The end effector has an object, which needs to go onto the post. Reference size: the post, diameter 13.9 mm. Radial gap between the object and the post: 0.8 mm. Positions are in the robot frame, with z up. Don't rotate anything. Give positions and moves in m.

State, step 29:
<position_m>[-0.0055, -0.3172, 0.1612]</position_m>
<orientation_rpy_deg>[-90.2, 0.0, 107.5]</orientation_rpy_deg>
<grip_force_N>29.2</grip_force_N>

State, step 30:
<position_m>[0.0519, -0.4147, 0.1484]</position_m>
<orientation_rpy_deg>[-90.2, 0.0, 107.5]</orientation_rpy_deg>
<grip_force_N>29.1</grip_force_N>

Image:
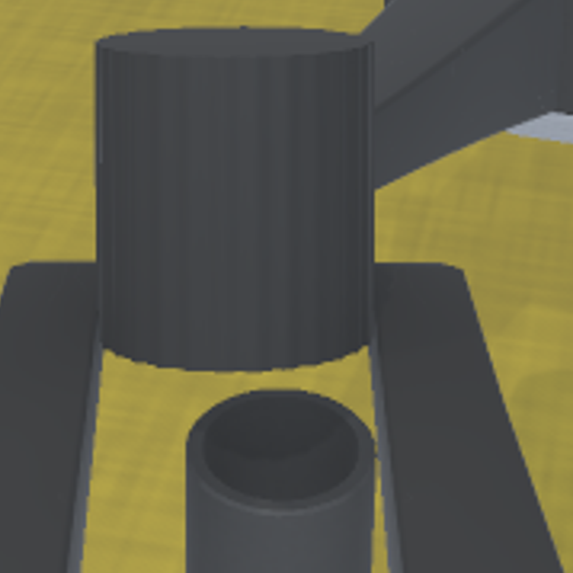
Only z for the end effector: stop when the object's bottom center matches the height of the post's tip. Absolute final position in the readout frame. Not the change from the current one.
[0.0519, -0.4147, 0.1386]
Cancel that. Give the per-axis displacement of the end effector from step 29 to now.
[0.0574, -0.0975, -0.0128]
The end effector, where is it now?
[0.0519, -0.4147, 0.1484]
